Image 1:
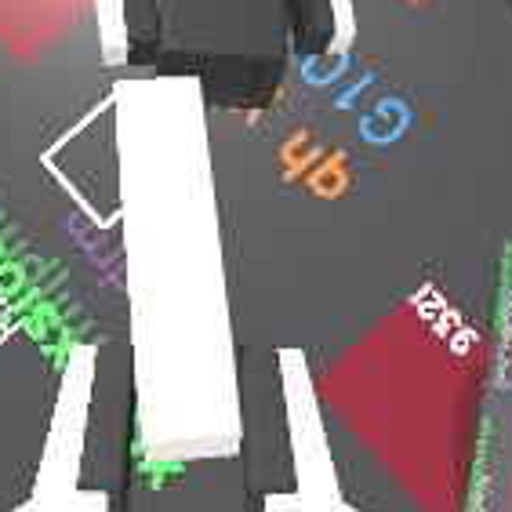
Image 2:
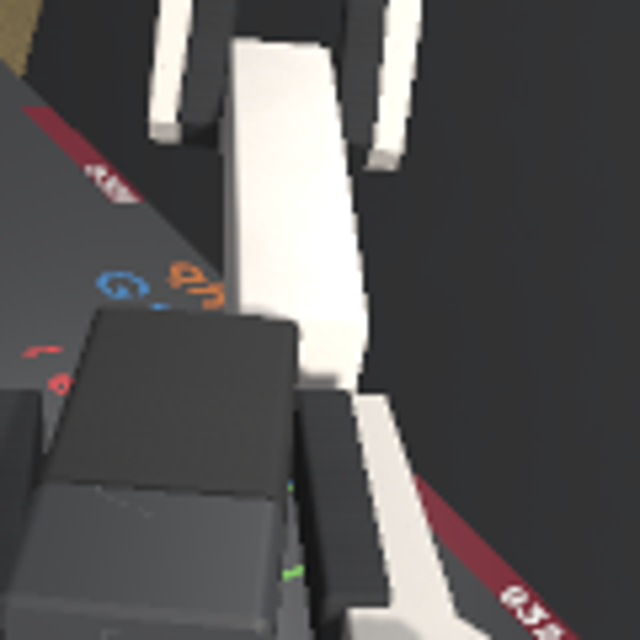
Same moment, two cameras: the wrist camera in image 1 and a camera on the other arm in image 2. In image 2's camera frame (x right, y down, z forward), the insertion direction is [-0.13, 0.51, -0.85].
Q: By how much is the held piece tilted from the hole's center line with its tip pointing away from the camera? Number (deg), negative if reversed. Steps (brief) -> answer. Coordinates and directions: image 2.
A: Tip at [295, 367]
50 mm back along its center line: [281, 163]
If it were straight, that would be at [308, 209]
The difference has a component of 44.7 px closer to the camera
At about 5.39 px/mm, that's 44.7 / 5.39 = 8.3 mm
Its back end leans asin(8.3 / 50) = 10° that way, so its tip points farther from the camera
Answer: 10
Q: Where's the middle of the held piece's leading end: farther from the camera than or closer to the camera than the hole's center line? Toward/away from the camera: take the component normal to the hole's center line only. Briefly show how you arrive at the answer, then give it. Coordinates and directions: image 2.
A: Image 2: tip at [295, 367], hole at [195, 398]
Image 1: tip at [158, 102], hole at [218, 81]
Let g be the gap along the axis, d the offset away from image 2's camera, and s the offset to the right in image 2
s ≈ 12.9 mm
In image 2 it looks 6.8 mm out along the axis: 0.57 g - 0.82 d + 0.05 s = 6.8
In image 1 it looks 4.6 mm out along the axis: 0.9 g + 0.43 d - 0.01 s = 4.6
Solving: g = 6.6 mm, d = -2.9 mm
Answer: closer
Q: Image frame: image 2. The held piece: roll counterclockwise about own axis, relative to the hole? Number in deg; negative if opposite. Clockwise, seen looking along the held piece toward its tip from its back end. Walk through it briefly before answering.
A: Across its tip, its midline runs from [231, 363] to [359, 371]
Matched to the hole, that would run from [230, 367] to [359, 368]
So it's rolled about 5° counterclockwise
Answer: 5
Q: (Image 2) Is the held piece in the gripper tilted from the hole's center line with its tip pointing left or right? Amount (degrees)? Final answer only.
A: right, 7°
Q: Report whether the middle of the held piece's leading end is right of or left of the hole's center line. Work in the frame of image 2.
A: right
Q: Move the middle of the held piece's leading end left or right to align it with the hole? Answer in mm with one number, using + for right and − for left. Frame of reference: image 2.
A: -12.9
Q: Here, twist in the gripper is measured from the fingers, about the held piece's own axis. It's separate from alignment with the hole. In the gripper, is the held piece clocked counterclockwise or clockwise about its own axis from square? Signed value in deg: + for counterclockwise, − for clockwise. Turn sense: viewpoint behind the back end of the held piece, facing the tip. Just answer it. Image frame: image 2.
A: 1
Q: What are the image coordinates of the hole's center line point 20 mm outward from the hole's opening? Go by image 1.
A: [217, 166]
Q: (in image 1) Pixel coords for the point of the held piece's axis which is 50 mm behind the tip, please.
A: [179, 320]
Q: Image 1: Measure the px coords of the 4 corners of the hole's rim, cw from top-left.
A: [180, 61], [265, 66], [252, 101], [173, 96]
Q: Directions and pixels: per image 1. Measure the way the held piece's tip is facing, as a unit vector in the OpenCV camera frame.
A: [-0.09, -0.92, 0.38]
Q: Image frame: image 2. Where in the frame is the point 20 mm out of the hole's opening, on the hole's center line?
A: [210, 323]
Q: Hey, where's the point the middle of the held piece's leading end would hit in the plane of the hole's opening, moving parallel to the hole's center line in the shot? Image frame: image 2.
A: [292, 394]
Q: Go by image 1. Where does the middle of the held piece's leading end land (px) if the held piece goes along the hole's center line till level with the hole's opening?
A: [159, 75]
